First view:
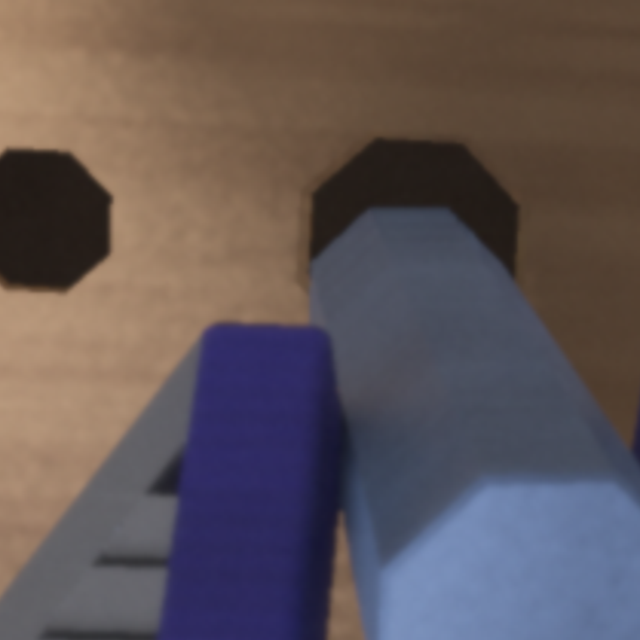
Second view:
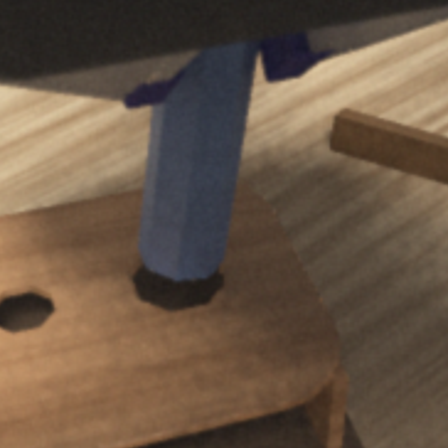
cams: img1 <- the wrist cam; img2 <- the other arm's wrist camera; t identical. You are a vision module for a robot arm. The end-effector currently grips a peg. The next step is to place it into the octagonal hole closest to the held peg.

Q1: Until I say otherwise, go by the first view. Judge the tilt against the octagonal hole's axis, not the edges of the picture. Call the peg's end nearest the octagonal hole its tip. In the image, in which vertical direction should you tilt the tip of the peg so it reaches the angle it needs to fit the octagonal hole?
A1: Up
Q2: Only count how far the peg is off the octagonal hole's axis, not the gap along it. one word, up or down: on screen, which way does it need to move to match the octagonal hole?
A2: up
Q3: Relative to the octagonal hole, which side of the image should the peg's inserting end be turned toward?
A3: Right
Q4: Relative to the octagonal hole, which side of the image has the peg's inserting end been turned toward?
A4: Left
